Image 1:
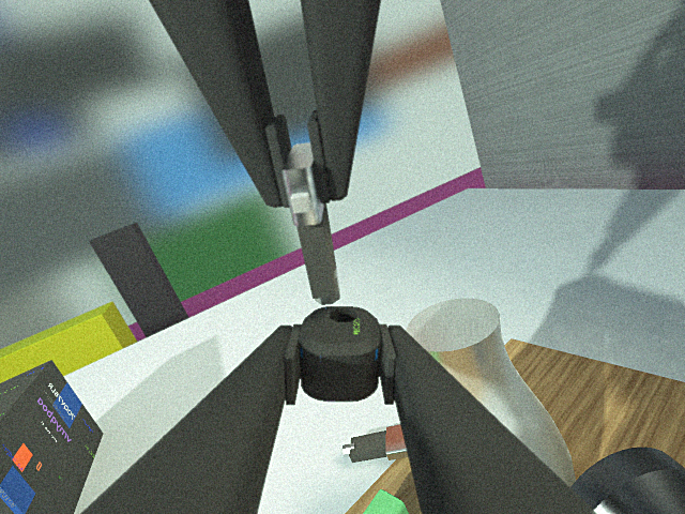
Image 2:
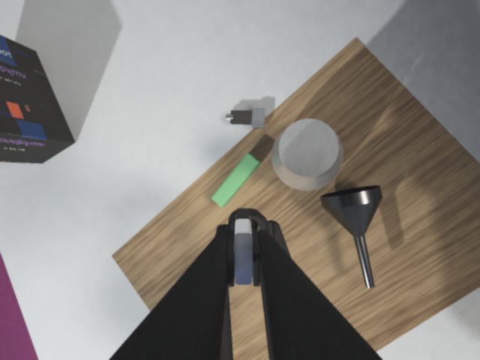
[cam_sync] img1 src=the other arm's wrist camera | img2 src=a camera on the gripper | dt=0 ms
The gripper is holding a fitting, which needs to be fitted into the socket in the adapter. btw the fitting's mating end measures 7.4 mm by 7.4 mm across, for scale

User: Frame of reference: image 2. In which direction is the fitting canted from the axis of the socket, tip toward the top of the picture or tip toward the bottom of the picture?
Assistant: up
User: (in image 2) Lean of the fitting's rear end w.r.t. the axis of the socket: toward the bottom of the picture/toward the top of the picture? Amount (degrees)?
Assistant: 11° down
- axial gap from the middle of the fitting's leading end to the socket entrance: 2.7 mm
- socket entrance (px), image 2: (251,226)
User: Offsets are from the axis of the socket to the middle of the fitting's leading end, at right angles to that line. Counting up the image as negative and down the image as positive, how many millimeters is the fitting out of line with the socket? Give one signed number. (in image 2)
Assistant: -5.6 mm
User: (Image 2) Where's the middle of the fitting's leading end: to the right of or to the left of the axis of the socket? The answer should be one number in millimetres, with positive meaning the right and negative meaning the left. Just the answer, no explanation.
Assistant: -4.8
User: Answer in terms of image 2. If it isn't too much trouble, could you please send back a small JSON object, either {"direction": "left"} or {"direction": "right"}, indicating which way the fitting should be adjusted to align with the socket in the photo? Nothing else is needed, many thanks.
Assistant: {"direction": "right"}
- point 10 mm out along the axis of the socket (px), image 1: (343,282)
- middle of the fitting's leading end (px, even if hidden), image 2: (243,217)
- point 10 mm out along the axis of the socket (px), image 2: (254,230)
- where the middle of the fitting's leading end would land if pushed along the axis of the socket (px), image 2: (242,216)
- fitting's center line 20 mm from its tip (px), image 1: (316,237)
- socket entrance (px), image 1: (343,315)
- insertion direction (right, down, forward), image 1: [-0.01, 0.94, 0.34]
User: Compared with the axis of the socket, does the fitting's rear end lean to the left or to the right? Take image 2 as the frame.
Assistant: left
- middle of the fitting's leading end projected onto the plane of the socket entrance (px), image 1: (328,305)
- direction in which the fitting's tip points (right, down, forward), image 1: [0.12, 0.85, 0.51]
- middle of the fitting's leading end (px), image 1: (328,297)
